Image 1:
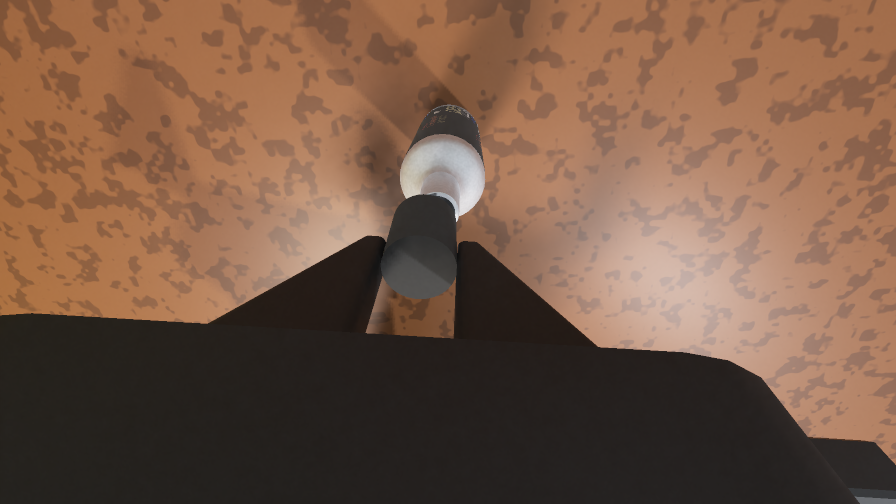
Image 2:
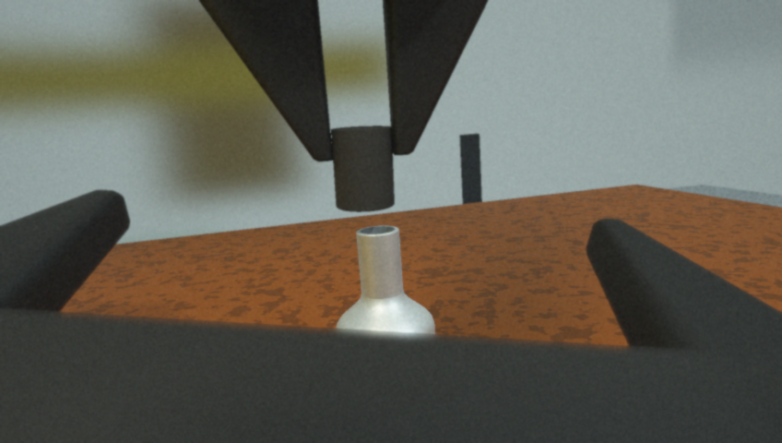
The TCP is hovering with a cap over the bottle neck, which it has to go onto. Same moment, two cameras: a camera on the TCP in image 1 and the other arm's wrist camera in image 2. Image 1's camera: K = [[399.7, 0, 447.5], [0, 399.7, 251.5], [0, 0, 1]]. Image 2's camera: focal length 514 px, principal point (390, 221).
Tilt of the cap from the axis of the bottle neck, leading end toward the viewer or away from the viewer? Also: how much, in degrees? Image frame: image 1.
3 degrees toward
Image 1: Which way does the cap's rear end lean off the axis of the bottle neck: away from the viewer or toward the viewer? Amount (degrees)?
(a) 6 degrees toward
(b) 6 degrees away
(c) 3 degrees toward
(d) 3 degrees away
d
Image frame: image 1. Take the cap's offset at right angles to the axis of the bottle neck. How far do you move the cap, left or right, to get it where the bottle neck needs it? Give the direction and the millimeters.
2.5 mm right
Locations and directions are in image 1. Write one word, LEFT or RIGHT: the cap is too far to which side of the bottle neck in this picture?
LEFT
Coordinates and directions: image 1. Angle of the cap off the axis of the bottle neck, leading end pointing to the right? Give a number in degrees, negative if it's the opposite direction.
-2
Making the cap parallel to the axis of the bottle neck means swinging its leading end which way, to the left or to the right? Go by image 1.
right
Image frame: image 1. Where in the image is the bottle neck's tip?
(437, 212)
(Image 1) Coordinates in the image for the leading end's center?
(424, 222)
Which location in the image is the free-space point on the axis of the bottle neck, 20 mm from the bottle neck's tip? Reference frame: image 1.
(431, 251)
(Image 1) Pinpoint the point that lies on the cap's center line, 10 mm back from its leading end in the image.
(422, 244)
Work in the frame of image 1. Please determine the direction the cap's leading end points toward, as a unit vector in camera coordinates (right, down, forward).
[0.01, -0.52, 0.85]
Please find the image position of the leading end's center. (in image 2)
(365, 205)
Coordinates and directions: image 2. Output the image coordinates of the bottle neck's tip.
(377, 230)
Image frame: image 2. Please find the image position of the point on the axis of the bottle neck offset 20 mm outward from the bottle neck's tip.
(371, 150)
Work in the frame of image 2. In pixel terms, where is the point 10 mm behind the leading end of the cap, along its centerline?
(363, 165)
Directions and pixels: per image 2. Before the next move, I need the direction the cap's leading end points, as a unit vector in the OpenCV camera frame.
[0.04, 0.97, 0.24]
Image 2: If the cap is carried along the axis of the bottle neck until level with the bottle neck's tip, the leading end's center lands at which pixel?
(367, 231)
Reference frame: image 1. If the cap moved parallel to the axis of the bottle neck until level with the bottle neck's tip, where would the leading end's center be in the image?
(427, 212)
